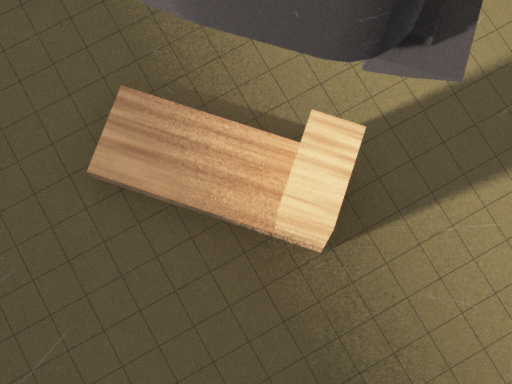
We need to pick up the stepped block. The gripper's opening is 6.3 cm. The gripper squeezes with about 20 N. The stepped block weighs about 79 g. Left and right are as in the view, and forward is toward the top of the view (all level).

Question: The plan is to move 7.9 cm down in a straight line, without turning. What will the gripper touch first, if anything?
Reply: The stepped block
